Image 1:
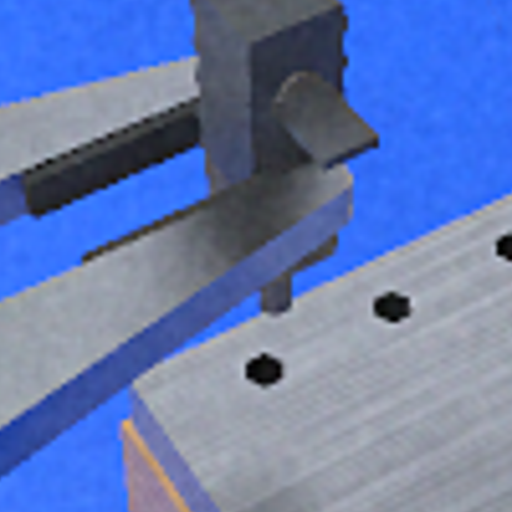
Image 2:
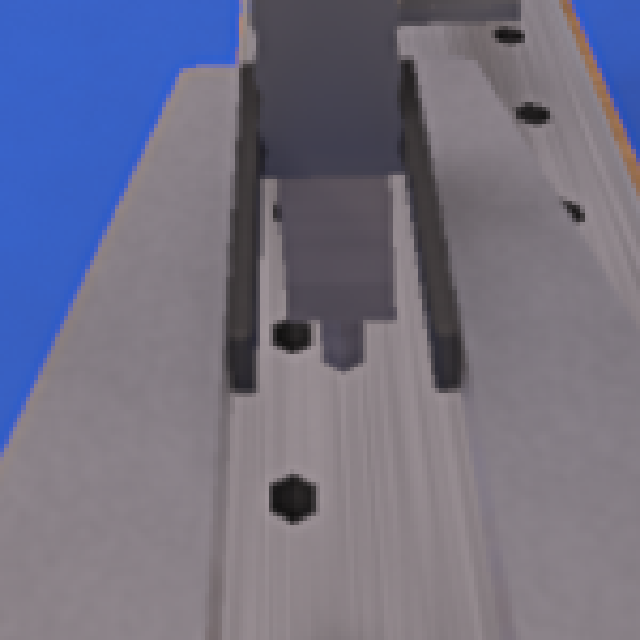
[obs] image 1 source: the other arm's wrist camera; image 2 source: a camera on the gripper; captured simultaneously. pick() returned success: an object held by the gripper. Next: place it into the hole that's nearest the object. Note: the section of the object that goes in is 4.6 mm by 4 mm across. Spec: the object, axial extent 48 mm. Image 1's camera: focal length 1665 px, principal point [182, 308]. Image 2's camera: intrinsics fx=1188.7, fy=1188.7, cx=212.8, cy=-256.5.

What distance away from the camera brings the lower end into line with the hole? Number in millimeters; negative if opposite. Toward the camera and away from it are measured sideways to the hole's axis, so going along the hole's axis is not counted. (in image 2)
2.0
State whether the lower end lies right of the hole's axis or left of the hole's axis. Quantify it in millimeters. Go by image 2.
5.1 mm right
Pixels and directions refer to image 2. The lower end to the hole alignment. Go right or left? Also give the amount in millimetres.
5.1 mm left
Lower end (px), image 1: [274, 303]
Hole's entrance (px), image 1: [264, 370]
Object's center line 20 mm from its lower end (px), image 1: [271, 188]
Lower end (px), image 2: [343, 353]
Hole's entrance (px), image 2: [293, 498]
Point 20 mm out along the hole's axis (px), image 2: [288, 345]
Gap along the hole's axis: 21.2 mm
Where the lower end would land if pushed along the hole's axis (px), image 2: [345, 518]
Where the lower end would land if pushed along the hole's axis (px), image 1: [272, 403]
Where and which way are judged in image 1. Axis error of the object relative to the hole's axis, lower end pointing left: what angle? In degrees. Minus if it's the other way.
-1.5
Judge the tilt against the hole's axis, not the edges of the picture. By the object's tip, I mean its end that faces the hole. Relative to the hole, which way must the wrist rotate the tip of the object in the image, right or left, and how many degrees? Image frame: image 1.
Left, 1.5 degrees
